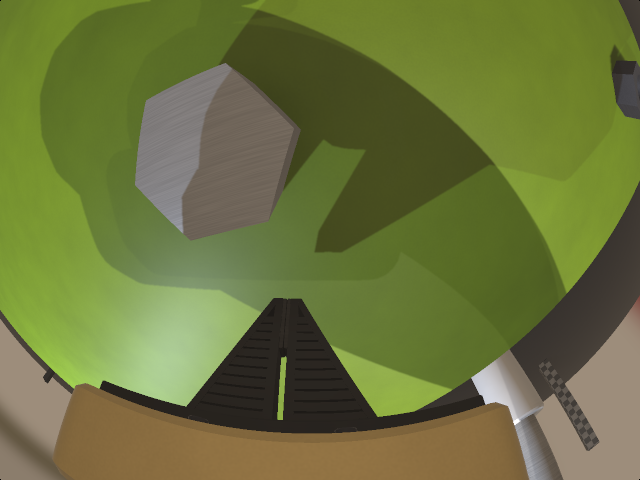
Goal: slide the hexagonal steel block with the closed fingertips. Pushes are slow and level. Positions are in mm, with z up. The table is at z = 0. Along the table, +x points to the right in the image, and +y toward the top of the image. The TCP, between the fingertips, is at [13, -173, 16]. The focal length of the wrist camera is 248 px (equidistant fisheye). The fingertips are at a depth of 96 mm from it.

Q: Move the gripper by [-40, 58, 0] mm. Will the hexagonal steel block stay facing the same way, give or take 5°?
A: No.

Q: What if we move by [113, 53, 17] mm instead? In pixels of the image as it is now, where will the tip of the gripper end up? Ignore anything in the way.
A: [573, 197]
